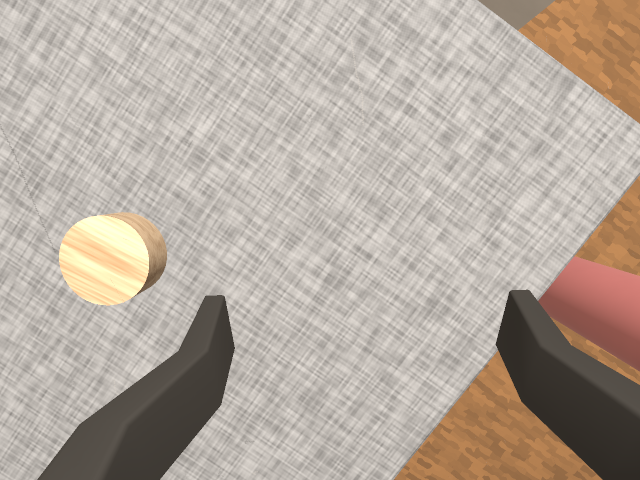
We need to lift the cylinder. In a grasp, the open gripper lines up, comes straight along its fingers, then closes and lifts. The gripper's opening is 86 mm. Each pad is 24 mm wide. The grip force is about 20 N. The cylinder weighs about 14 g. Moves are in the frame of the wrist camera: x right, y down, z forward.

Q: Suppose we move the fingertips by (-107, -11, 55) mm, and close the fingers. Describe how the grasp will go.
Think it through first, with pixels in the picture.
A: Open fingertips: (14, 275) and (205, 271)
Their height above the table: 13 mm
Way in: clear.
The fingers overlap it by 12 mm from their tips.
Width at the pads: 38 mm
Once gripped, the pads press on it head-on.
Weight: about 14 g
Center of mass: (115, 256)
The pads can hold that.
Answer: It's held firmly, and lifts cleanly.

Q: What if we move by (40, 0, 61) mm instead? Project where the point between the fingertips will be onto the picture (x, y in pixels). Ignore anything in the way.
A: (439, 296)

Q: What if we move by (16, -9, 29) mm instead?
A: (399, 282)

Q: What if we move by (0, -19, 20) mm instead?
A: (359, 258)

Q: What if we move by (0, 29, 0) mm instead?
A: (364, 413)
